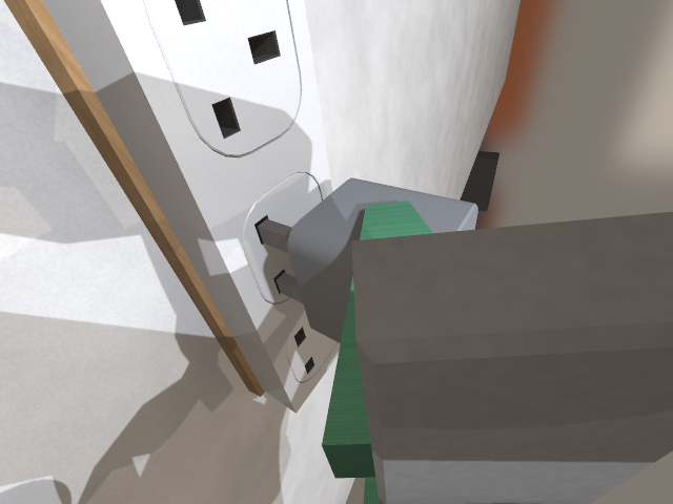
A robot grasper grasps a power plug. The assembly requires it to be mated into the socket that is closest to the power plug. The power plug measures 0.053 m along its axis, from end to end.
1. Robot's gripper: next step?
It's lined up and straight, so guide it straight in.
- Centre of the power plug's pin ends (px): (292, 241)
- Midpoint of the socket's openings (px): (292, 240)
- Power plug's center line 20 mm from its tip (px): (341, 259)
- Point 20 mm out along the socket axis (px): (341, 258)

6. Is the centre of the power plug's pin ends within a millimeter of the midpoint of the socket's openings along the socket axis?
Yes
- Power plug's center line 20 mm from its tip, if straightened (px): (341, 259)
